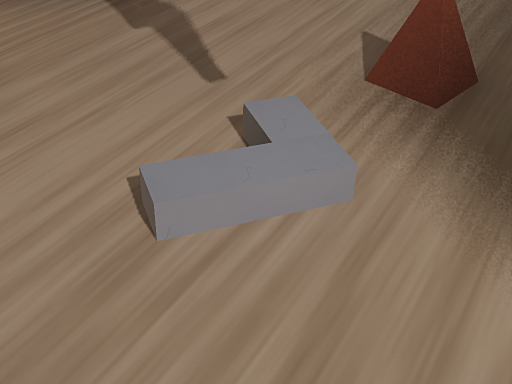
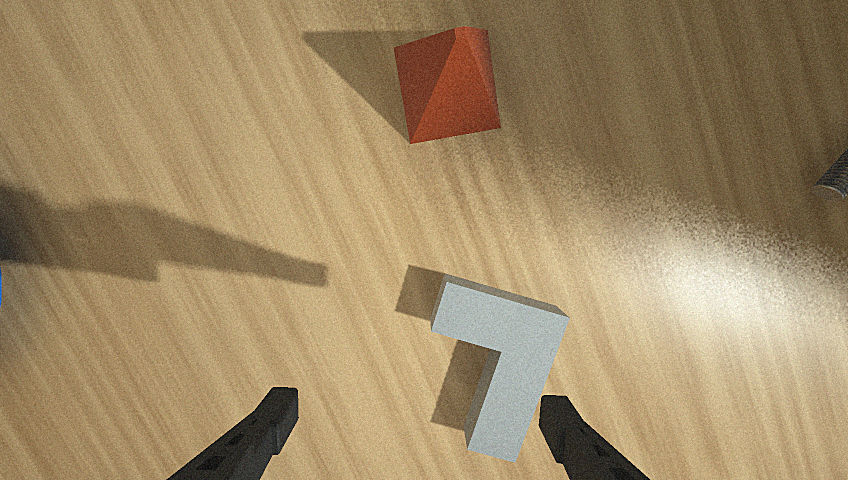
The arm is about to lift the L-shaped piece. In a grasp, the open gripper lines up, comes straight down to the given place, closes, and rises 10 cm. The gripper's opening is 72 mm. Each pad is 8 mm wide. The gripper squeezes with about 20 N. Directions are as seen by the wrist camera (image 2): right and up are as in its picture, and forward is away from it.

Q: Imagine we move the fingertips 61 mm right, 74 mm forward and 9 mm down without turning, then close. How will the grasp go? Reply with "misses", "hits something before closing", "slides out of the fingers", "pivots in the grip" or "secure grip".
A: secure grip
